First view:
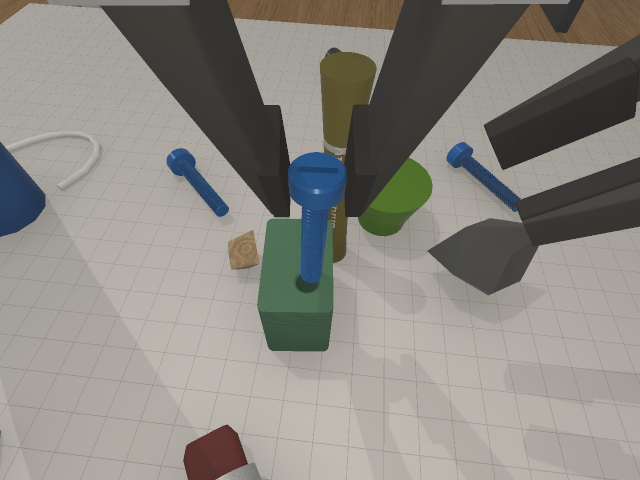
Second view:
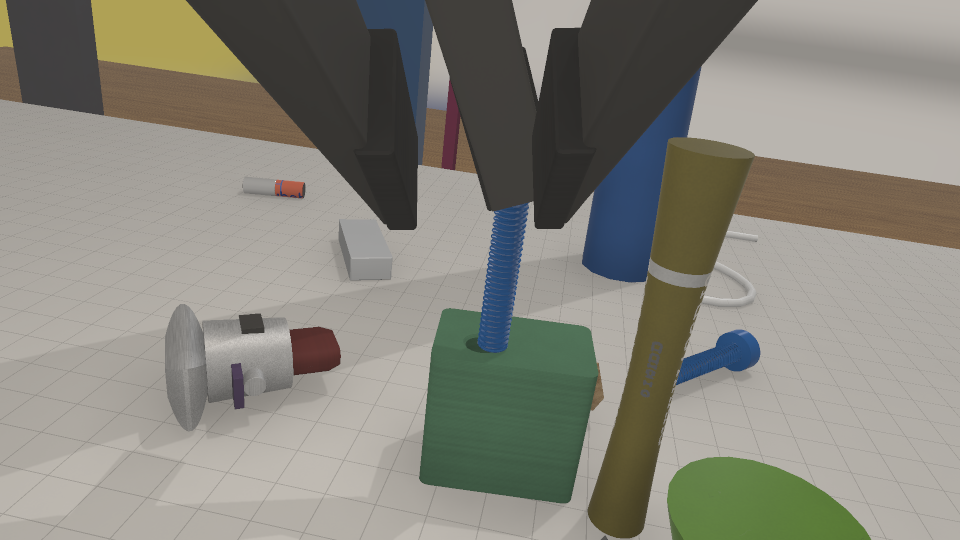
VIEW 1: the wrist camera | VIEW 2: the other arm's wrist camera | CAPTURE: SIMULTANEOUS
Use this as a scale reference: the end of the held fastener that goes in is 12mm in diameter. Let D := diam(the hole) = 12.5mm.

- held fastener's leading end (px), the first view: (311, 274)
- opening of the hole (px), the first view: (307, 281)
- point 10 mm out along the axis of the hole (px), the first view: (307, 272)
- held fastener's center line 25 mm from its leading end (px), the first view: (312, 248)
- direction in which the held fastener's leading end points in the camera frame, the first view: [-0.05, 0.59, 0.81]
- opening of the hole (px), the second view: (481, 343)
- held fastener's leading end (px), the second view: (492, 345)
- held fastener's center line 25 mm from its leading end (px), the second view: (500, 287)
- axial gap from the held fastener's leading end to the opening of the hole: 1 mm
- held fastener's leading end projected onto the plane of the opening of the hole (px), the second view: (492, 347)
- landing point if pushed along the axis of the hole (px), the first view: (311, 275)
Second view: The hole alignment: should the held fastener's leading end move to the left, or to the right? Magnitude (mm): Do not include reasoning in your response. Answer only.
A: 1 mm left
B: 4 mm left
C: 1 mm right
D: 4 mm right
B
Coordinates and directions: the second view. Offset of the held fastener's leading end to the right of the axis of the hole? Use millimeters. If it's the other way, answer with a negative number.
4
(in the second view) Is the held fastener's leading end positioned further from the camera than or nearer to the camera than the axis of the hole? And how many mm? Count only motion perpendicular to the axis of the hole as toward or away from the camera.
2 mm nearer
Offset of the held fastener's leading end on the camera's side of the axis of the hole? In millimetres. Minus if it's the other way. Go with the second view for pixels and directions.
2
